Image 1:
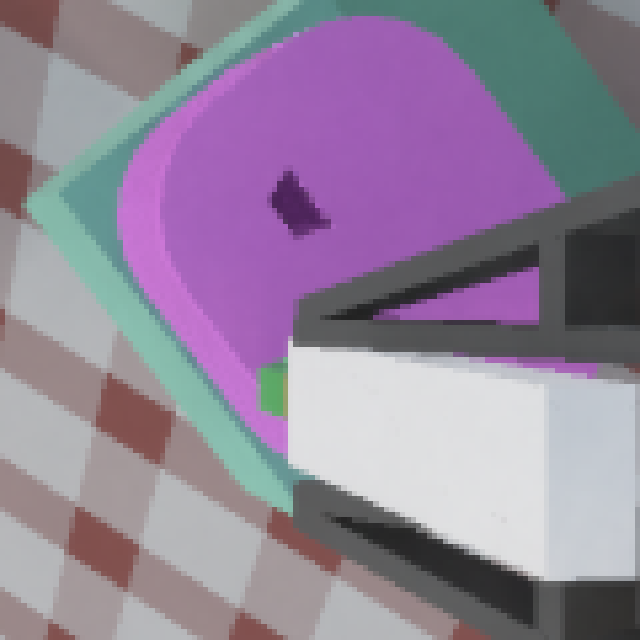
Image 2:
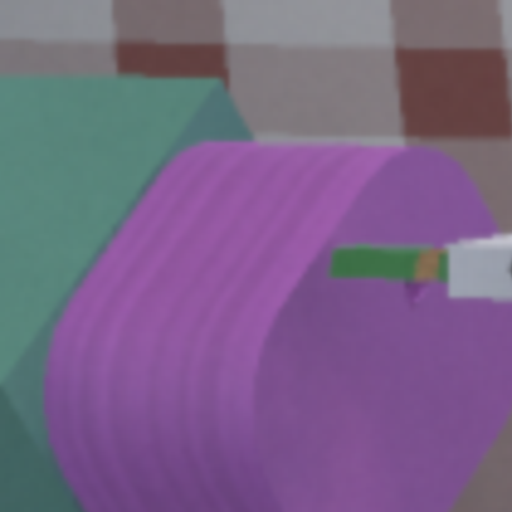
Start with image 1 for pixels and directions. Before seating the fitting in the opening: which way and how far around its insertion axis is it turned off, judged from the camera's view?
clockwise 38.0°
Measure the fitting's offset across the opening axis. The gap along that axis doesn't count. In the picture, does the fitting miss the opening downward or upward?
It misses downward in the picture.
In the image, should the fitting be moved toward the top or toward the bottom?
Top
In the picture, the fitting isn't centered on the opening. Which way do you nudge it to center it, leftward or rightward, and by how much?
Rightward, 3 mm
